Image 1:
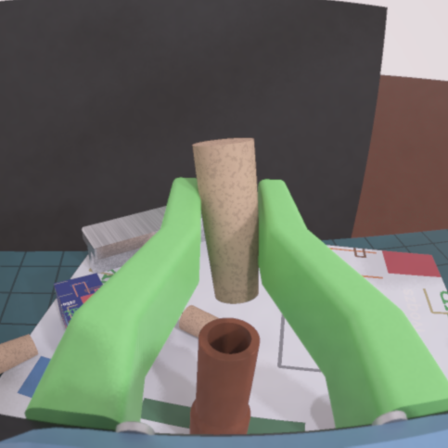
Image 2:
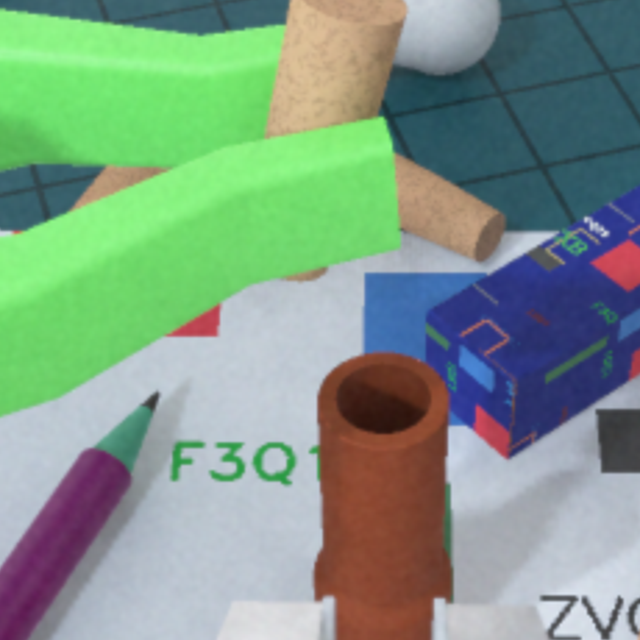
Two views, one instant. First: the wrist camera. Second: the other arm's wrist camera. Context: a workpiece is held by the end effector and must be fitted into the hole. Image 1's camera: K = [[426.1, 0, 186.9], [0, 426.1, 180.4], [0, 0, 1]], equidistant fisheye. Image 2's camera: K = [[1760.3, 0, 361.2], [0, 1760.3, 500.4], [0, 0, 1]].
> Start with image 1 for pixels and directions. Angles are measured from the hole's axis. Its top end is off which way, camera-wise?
Away from the camera.
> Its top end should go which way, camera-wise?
Toward the camera.
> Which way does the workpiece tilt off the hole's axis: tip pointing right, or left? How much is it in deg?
9° right
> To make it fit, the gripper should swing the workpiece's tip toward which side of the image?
Left
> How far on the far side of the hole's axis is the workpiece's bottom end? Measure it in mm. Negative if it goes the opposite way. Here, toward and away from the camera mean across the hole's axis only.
-15.3
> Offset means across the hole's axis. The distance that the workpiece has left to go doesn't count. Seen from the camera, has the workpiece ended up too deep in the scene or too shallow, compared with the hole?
Too shallow
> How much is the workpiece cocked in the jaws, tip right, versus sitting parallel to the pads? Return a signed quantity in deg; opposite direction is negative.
7
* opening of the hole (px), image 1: (229, 337)
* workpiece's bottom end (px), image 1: (236, 294)
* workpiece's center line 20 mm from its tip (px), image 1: (231, 230)
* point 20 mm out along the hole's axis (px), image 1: (233, 298)
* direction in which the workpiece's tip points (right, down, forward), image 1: [0.11, 0.98, 0.17]
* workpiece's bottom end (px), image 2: (288, 257)
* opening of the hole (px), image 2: (383, 398)
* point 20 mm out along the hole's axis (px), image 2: (383, 316)
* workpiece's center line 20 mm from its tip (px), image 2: (314, 148)
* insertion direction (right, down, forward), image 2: [0.01, 0.63, 0.77]
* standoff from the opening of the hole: 35.0 mm
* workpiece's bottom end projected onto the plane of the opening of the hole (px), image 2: (296, 405)
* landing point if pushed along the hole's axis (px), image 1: (228, 368)
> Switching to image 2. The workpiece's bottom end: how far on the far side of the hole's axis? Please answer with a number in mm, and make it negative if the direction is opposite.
-1.3
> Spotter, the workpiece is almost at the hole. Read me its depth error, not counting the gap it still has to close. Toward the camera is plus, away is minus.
+1.3 mm
